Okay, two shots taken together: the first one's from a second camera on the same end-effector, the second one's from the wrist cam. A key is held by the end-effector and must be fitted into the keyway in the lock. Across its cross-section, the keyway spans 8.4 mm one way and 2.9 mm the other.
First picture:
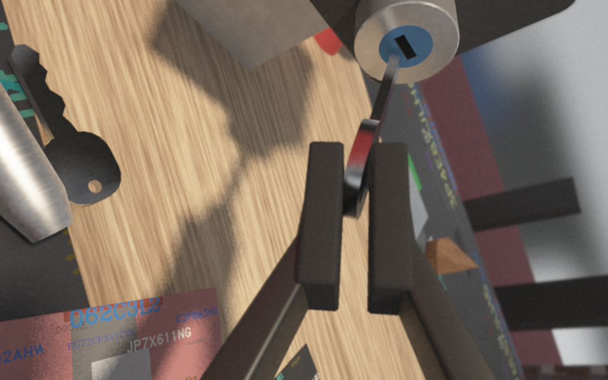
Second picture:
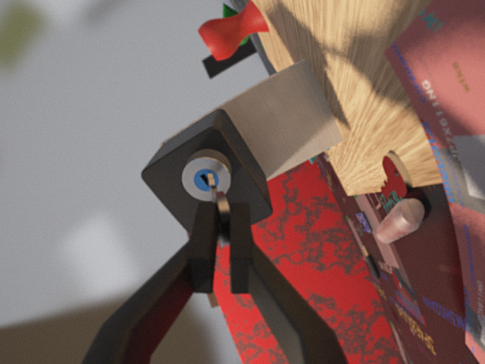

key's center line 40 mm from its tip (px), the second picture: x=223, y=222
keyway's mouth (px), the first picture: x=405, y=47
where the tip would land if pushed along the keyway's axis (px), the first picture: x=396, y=54
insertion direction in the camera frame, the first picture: [0.09, -0.86, 0.51]
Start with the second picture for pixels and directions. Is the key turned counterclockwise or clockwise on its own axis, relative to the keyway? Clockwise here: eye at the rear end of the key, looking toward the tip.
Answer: clockwise
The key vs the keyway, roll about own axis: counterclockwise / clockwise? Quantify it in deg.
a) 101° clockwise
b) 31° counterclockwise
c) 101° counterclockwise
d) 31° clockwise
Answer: d
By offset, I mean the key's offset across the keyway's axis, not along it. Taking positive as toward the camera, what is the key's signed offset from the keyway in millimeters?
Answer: +3 mm
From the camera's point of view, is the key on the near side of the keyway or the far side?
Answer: The near side.
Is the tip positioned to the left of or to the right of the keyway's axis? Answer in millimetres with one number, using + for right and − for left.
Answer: 1
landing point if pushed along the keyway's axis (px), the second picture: x=209, y=176
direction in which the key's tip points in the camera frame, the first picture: [0.32, -0.83, 0.46]
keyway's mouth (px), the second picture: x=206, y=180
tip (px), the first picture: x=396, y=58
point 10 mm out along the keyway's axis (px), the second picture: x=204, y=189
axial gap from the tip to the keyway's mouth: 1 mm
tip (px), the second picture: x=209, y=177
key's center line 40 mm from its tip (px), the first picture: x=358, y=178
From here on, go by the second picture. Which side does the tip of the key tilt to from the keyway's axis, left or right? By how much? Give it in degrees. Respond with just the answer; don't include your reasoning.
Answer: left, 13°
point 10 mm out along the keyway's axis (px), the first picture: x=406, y=74
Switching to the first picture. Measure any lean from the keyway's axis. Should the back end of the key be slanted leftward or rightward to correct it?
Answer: It should be slanted rightward.
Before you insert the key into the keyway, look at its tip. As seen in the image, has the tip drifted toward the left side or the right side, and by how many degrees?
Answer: The right side, 13 degrees
